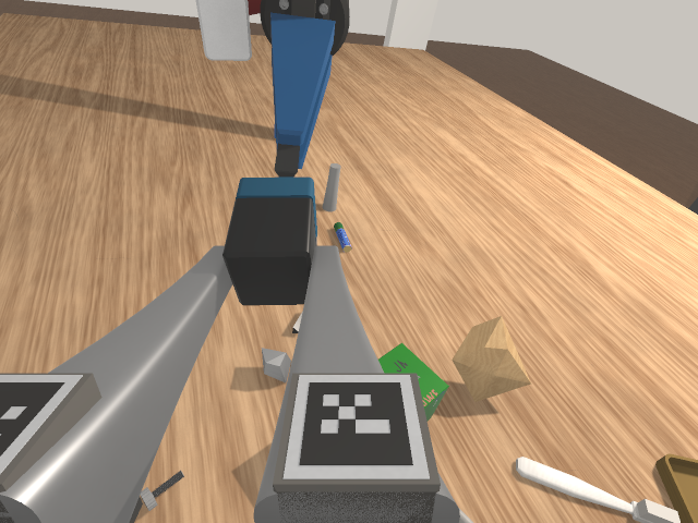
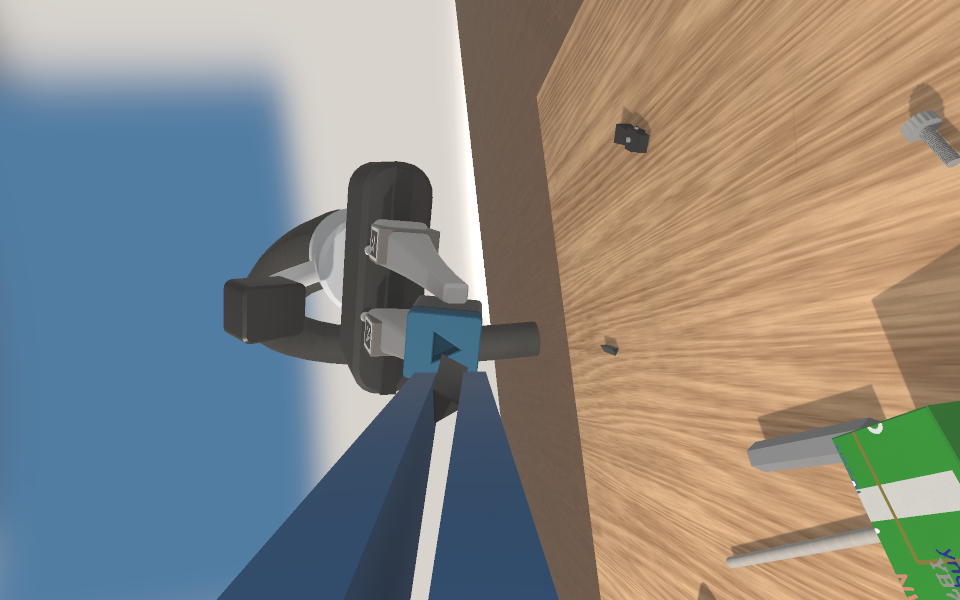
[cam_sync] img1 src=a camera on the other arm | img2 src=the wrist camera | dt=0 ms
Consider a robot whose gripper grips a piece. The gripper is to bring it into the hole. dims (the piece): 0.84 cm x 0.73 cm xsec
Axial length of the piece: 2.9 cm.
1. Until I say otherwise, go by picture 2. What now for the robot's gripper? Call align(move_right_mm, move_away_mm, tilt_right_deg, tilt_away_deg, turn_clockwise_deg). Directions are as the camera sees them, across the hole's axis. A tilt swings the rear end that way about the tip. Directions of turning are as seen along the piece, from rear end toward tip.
align(-3.8, 0.8, 0, 0, 7)
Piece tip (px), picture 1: (285, 177)
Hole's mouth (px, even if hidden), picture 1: (281, 206)
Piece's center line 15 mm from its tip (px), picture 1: (288, 152)
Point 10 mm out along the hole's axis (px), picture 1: (283, 186)
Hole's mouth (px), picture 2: (442, 348)
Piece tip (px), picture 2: (450, 367)
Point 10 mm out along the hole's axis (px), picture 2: (439, 357)
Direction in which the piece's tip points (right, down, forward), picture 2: [0.00, -0.18, 0.98]
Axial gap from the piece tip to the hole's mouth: 19.7 mm
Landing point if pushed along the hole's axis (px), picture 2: (454, 348)
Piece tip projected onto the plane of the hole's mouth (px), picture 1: (281, 214)
